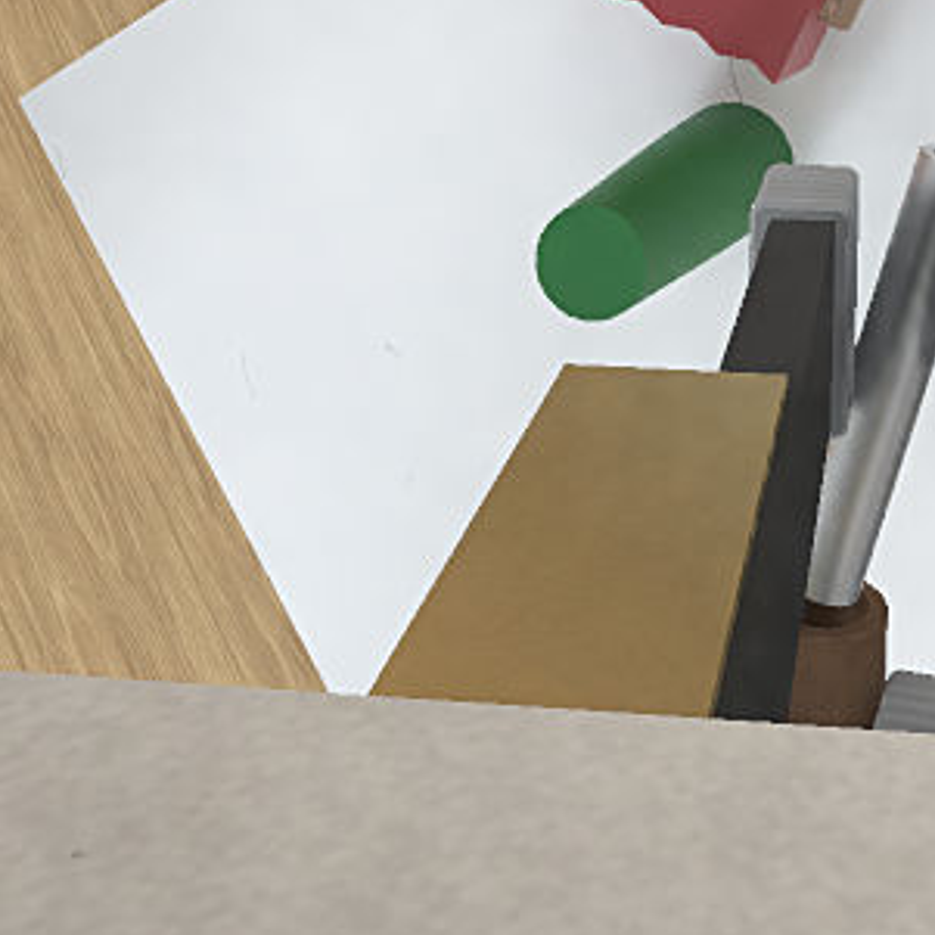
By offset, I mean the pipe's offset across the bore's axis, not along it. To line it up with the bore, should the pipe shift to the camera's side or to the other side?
the other side
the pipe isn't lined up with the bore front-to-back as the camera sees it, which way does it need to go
back, away from the camera
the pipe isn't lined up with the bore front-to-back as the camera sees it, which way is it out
forward, toward the camera
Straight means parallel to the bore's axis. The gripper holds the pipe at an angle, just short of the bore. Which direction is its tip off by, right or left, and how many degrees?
Left, 15.6 degrees
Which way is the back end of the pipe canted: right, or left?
It's canted right.
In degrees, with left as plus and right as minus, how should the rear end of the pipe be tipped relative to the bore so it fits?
+15.6°
